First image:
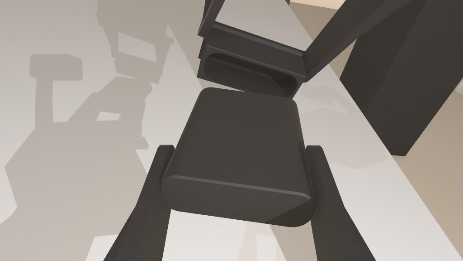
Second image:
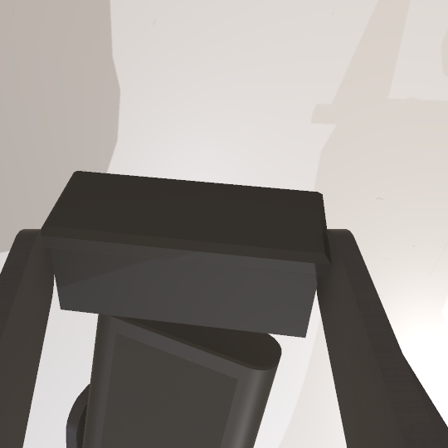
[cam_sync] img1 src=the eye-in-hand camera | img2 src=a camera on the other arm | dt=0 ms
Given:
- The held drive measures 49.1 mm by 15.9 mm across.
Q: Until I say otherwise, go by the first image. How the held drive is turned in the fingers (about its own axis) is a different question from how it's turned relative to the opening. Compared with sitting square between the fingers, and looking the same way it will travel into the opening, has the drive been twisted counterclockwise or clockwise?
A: clockwise
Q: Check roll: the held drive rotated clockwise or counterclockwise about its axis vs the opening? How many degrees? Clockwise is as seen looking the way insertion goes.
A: Counterclockwise, 13 degrees
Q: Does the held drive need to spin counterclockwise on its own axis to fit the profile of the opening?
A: No
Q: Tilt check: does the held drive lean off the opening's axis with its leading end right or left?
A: Right
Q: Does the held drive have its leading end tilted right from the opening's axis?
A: Yes
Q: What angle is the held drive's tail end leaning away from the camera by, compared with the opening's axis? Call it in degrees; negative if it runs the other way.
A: -14
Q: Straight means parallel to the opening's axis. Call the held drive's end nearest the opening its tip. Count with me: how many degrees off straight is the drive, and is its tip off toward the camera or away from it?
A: 14 degrees, away from the camera.
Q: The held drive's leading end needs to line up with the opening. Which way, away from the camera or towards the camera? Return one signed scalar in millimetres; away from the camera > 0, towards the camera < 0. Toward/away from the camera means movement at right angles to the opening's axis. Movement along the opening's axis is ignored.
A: -5
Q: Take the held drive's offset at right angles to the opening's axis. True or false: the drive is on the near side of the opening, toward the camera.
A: False
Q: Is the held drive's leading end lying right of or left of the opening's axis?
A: Left
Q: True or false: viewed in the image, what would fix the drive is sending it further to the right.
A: True
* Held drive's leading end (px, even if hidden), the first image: (247, 106)
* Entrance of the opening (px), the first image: (251, 77)
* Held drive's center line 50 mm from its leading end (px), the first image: (239, 173)
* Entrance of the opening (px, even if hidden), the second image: (186, 291)
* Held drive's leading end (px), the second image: (189, 322)
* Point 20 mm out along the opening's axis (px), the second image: (185, 347)
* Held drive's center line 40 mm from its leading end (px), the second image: (166, 434)
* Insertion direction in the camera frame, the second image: [0.02, -0.81, -0.58]
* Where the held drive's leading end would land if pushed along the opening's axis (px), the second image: (190, 275)
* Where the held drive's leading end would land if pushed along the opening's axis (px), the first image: (247, 85)
